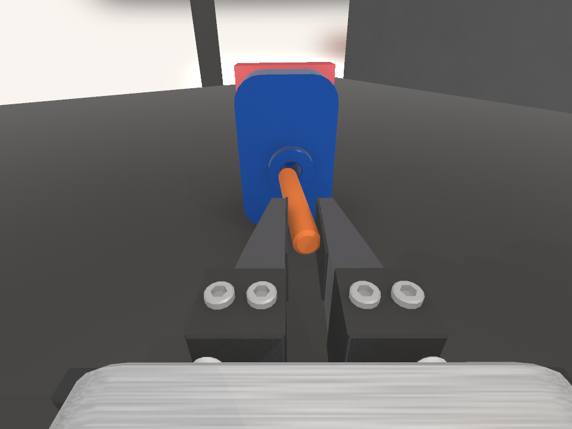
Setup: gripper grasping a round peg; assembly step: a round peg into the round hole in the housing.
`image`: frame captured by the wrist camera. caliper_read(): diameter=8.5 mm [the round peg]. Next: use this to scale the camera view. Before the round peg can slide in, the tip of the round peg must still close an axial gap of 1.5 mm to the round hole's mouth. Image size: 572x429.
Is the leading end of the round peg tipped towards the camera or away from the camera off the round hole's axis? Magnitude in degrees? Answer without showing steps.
away, 3°
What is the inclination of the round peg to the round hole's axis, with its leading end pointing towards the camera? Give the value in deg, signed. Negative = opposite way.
-3
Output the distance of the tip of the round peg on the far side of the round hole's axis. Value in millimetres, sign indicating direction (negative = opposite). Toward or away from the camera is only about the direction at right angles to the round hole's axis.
1.3
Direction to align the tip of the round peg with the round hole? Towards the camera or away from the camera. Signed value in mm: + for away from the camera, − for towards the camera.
-1.3
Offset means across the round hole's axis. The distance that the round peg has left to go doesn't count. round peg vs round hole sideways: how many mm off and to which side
2.1 mm, left
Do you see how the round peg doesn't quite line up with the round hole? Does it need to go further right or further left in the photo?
It needs to go further right.
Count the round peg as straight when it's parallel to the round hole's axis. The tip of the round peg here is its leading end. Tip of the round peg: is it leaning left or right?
Left.
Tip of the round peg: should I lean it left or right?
Right.
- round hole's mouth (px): (291, 171)
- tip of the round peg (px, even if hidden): (287, 175)
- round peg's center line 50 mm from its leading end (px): (303, 230)
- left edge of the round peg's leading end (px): (280, 176)
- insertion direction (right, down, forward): [-0.03, -0.51, 0.86]
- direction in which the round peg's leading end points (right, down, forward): [-0.10, -0.46, 0.88]
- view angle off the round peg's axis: 21°
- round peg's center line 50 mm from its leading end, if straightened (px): (292, 238)
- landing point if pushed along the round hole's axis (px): (287, 174)
